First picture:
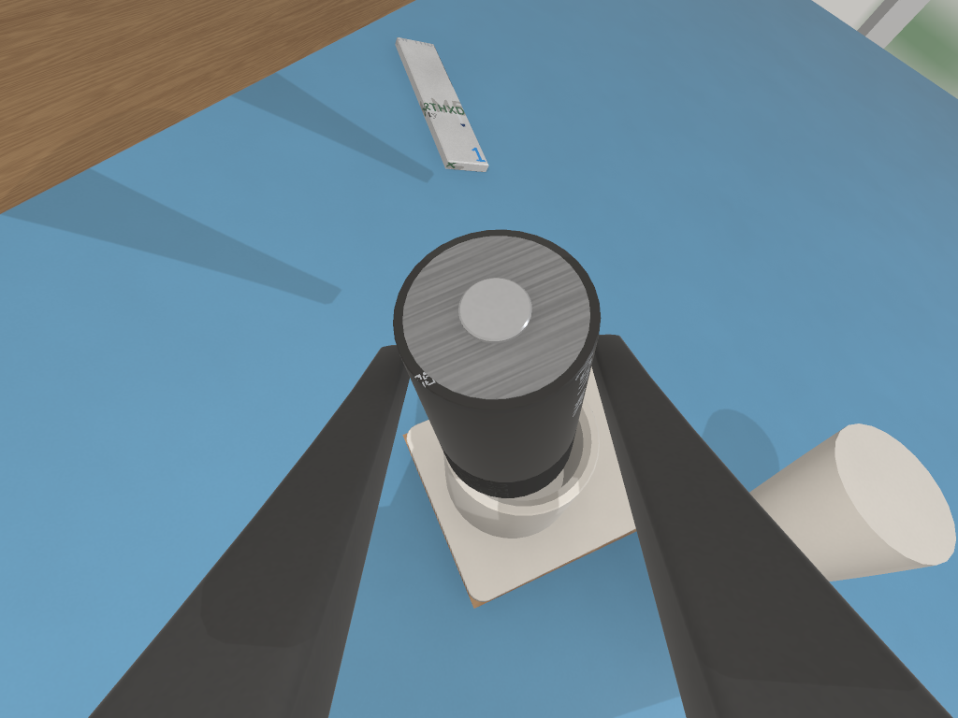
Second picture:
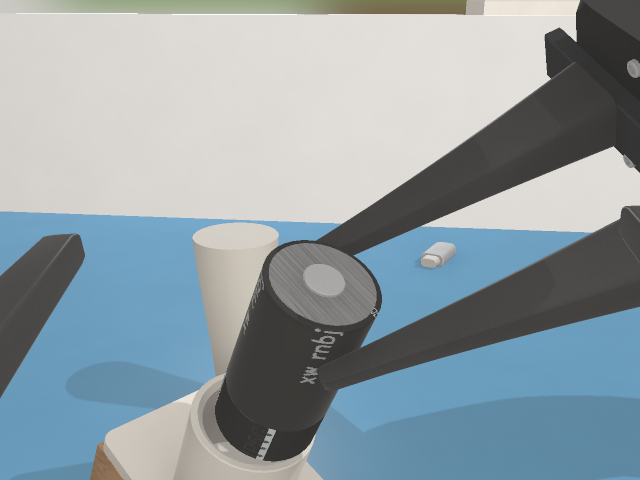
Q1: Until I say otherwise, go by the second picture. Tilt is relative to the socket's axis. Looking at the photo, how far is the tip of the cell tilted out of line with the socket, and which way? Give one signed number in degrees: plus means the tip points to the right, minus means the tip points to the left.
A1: -3°

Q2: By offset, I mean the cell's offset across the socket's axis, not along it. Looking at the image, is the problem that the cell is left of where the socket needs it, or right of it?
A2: It's right of it.

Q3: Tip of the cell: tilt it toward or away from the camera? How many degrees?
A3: Toward, 5°

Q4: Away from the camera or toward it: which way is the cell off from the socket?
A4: toward
